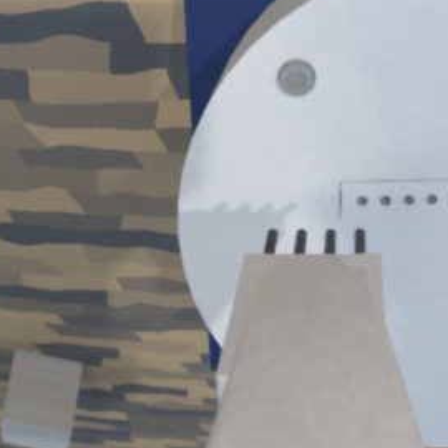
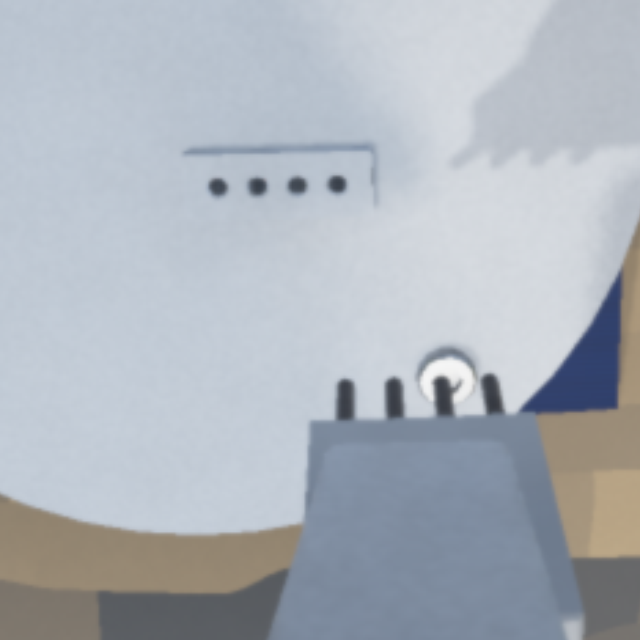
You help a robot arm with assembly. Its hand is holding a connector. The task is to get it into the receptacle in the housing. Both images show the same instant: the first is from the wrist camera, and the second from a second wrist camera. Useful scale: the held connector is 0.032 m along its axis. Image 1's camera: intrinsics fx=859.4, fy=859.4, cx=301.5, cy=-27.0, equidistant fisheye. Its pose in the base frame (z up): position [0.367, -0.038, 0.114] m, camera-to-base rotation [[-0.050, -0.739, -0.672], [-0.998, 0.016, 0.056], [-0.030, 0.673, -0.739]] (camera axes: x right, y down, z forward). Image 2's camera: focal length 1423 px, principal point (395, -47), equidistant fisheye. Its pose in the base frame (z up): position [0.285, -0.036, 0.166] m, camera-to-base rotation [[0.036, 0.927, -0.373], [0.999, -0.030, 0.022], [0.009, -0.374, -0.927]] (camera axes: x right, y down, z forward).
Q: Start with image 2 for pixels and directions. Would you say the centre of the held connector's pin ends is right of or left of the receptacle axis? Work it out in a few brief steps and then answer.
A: Tip at (417, 384), receptacle at (277, 186)
Gap along the axis ≈ 24.2 mm
Pushed straight in, it lands at (406, 259)
Its miss has a component of 130.8 px right
Scale that way ≈ 11.36 px/mm
Offset = 130.8 / 11.36 = 11.5 mm
=> Right
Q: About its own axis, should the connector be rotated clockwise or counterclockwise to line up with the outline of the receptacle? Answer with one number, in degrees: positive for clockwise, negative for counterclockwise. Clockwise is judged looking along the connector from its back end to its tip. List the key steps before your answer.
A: Across its tip, its midline runs from (337, 386) to (497, 380)
Matched to the receptacle, that would run from (337, 386) to (497, 380)
So it's rolled about 0°
=> 0
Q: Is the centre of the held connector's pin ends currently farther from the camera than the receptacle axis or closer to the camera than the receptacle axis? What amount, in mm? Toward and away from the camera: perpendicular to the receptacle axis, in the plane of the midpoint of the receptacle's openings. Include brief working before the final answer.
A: Image 2: tip at (417, 384), receptacle at (277, 186)
Image 1: tip at (316, 233), receptacle at (397, 201)
Let g be the gap along the axis, d the offset away from image 2's camera, and s the offset to the right in image 2
s ≈ 11.5 mm
In image 2 it looks 12.8 mm out along the axis: 0.34 g + 0.93 d - 0.13 s = 12.8
In image 1 it looks 2.8 mm out along the axis: 0.43 g - 0.89 d - 0.16 s = 2.8
Solving: g = 24.3 mm, d = 6.5 mm
=> Farther, 6.5 mm
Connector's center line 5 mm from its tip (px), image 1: (314, 253)
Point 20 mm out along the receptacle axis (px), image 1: (404, 266)
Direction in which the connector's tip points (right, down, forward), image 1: [0.05, -0.18, 0.98]
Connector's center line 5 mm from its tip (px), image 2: (420, 416)
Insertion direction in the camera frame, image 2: [-0.03, -0.18, 0.98]
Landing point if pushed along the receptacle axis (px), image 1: (322, 158)
